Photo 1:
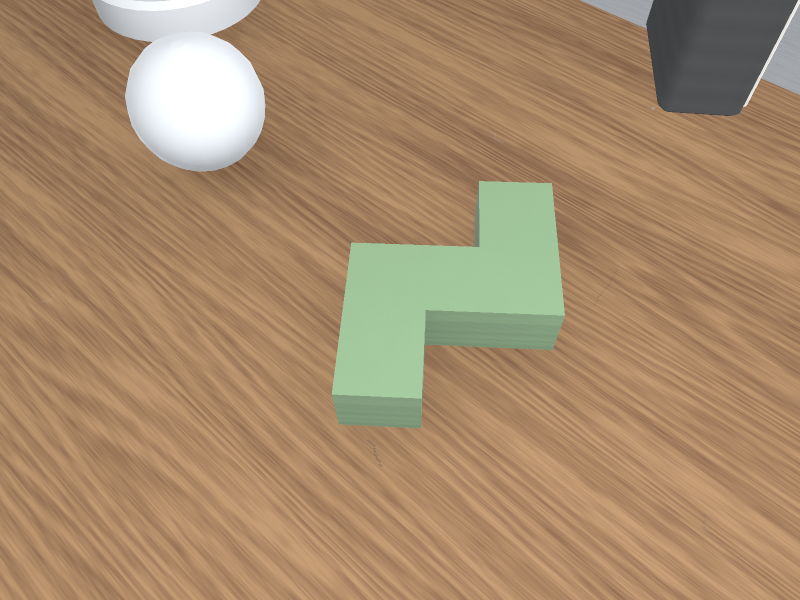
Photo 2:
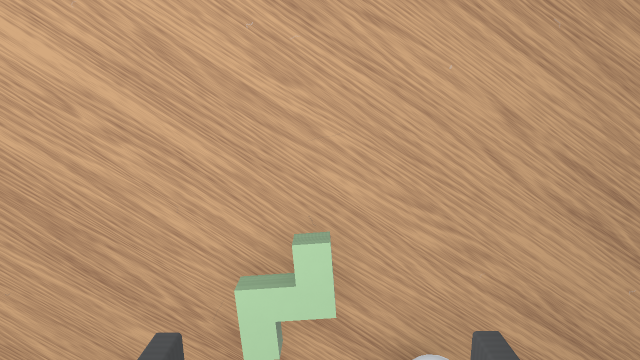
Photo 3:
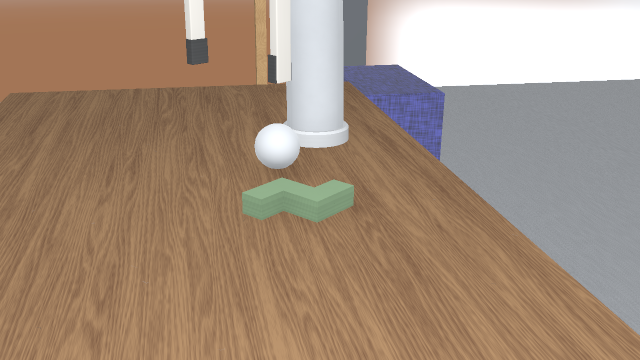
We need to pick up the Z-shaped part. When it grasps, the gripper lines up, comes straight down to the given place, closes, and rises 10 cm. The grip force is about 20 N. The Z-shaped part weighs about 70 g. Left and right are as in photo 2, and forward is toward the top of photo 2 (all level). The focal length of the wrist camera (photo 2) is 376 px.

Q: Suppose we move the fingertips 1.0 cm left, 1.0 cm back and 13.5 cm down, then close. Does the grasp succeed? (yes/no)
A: yes

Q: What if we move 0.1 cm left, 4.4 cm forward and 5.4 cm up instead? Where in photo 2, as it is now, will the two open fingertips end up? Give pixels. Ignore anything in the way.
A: (70, 344) and (584, 341)
